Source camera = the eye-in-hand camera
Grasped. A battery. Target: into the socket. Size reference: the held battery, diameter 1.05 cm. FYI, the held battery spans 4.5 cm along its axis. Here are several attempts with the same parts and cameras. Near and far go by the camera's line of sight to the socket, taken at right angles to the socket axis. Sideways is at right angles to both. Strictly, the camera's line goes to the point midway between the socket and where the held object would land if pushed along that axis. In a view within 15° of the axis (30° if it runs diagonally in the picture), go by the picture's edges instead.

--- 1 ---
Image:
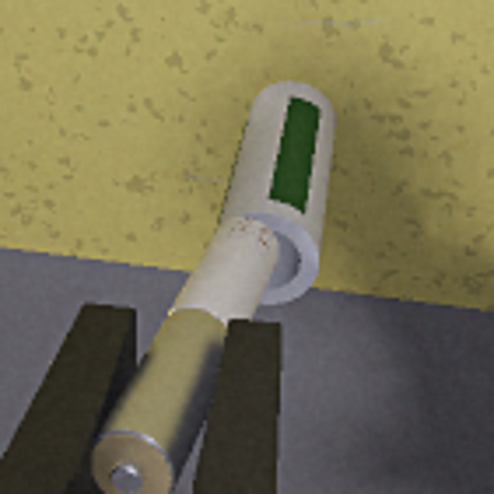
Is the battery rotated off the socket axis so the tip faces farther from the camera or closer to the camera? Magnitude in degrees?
farther, 2°

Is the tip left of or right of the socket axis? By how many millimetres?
left, 3.0 mm

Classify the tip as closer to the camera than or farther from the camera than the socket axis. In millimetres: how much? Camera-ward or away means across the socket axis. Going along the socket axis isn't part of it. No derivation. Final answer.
closer, 5.0 mm

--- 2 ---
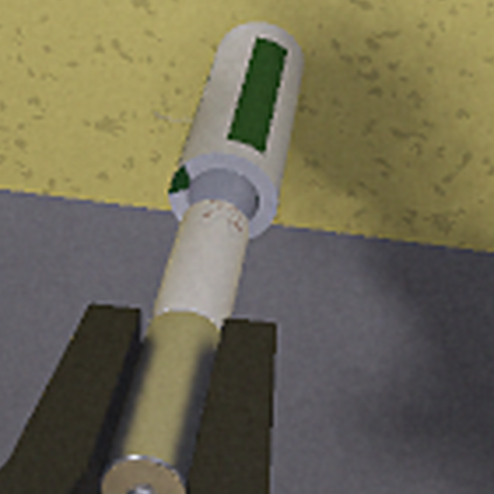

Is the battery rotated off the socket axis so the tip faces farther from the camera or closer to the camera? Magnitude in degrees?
0°

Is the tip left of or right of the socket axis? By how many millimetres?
0.0 mm

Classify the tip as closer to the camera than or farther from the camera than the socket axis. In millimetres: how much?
0.0 mm

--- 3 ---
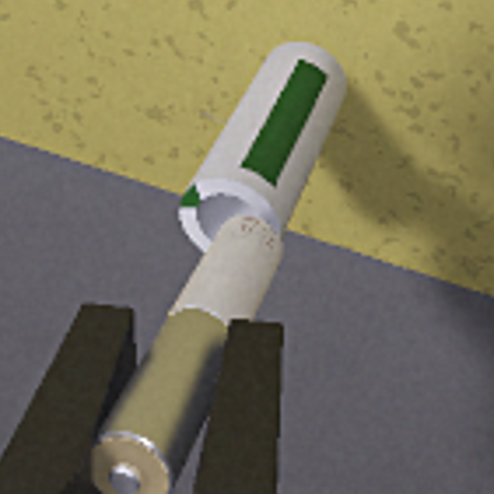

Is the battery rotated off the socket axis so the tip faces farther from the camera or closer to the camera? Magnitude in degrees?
farther, 9°

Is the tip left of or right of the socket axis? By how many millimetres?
right, 4.5 mm

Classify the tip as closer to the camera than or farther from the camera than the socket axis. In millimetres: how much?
closer, 5.0 mm

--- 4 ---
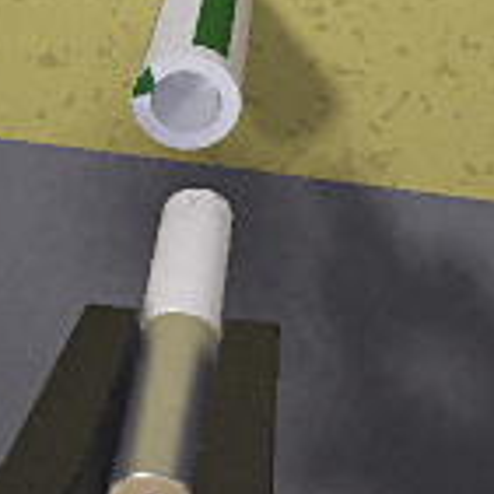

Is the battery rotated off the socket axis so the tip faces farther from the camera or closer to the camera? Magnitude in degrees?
closer, 9°

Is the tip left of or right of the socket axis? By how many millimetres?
right, 5.0 mm

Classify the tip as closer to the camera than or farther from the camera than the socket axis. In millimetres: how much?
farther, 9.8 mm

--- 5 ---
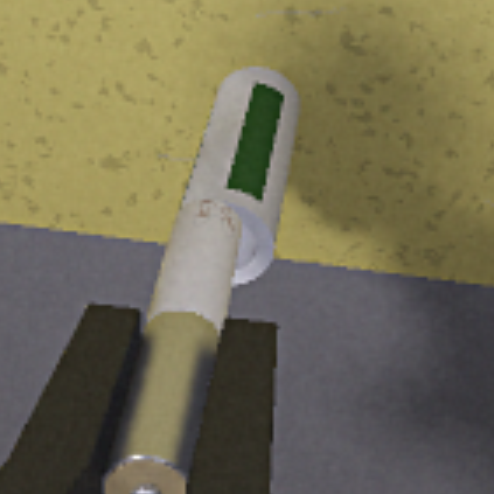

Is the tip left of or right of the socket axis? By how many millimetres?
left, 3.0 mm

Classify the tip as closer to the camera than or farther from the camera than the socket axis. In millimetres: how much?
closer, 12.2 mm

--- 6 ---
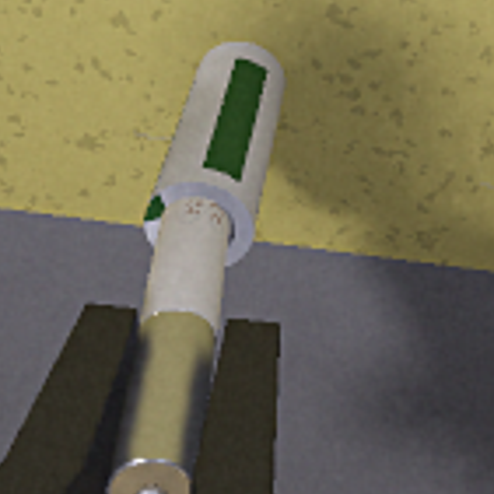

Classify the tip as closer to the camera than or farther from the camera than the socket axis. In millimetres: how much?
closer, 3.8 mm

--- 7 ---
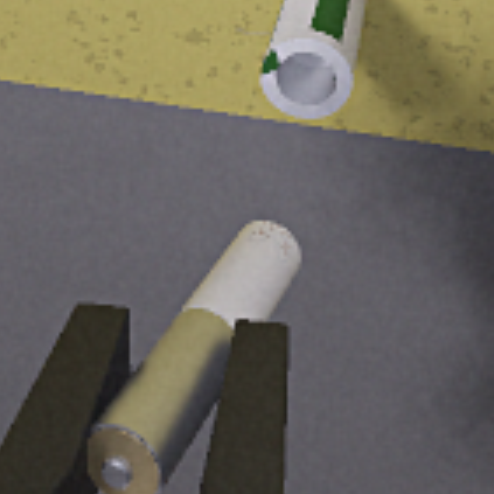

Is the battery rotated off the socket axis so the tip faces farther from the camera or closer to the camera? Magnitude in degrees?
farther, 5°

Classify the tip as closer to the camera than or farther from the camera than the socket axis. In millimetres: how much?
farther, 5.6 mm

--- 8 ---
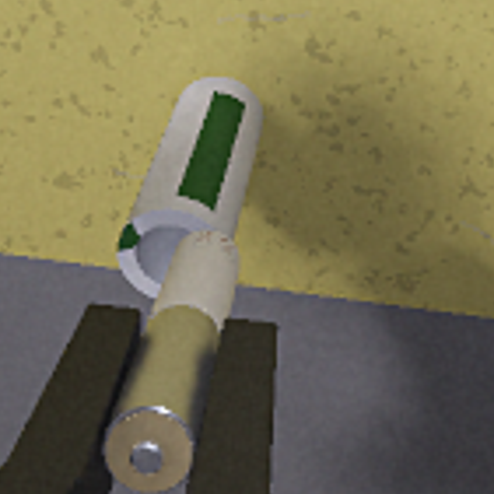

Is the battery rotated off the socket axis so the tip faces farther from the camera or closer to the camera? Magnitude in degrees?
farther, 12°

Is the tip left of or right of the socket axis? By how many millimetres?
right, 5.4 mm

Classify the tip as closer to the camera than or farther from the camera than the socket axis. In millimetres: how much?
closer, 2.1 mm
